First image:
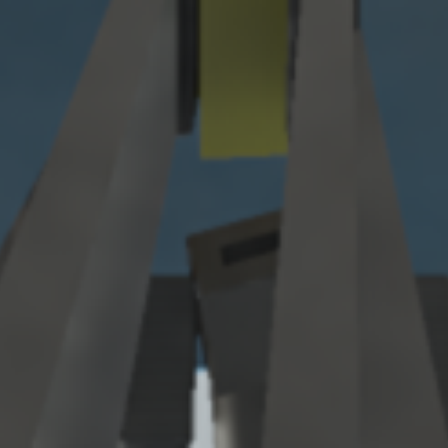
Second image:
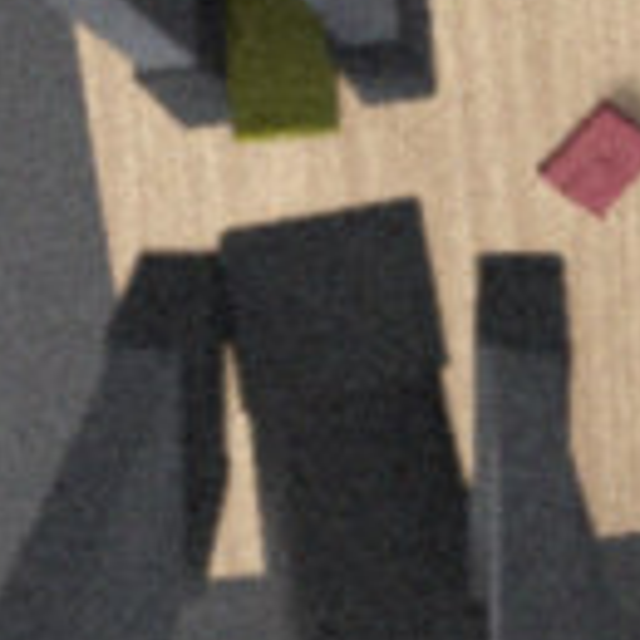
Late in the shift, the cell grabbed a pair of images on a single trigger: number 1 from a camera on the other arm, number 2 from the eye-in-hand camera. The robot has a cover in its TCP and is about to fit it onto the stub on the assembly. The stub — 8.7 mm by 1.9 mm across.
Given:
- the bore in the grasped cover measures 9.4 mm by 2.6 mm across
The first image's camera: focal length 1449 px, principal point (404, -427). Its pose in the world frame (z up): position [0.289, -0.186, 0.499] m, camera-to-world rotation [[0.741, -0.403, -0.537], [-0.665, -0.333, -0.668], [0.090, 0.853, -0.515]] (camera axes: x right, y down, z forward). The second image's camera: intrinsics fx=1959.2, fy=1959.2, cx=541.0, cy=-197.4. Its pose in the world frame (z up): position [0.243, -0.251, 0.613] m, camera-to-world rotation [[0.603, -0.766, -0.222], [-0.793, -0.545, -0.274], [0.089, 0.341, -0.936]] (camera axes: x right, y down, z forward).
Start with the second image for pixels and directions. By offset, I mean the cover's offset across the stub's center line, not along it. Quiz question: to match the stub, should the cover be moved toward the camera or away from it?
Away from it
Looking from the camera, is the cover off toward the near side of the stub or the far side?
Near side
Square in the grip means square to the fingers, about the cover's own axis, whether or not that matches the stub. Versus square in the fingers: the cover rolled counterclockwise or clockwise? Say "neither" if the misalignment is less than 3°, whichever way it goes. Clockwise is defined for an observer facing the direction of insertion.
clockwise
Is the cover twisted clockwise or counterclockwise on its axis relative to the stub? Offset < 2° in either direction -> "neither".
clockwise
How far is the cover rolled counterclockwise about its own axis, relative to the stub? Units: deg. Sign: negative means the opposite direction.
-11
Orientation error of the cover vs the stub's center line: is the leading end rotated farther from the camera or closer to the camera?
closer
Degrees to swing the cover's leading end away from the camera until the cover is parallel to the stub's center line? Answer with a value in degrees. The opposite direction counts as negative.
8
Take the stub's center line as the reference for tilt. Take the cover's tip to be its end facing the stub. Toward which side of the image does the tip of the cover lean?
Left
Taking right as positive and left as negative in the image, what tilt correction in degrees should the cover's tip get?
7°
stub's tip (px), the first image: (243, 151)
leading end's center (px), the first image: (267, 242)
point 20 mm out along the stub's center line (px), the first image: (241, 329)
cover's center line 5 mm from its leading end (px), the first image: (272, 281)
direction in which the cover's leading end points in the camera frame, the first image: [-0.06, -0.94, -0.34]
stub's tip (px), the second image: (286, 136)
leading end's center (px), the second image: (316, 219)
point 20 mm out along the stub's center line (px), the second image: (296, 388)
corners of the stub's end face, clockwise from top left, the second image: (230, 137), (339, 126), (342, 134), (234, 145)
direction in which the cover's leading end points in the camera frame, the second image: [-0.20, -0.92, 0.32]
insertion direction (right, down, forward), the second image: [-0.10, -0.88, 0.47]
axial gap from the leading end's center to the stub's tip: 8 mm
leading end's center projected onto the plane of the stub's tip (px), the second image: (312, 120)
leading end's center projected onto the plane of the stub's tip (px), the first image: (268, 168)
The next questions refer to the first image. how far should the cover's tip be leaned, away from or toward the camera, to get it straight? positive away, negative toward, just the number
+9°
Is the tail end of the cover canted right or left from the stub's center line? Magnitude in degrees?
right, 6°
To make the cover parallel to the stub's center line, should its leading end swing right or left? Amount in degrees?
right, 6°
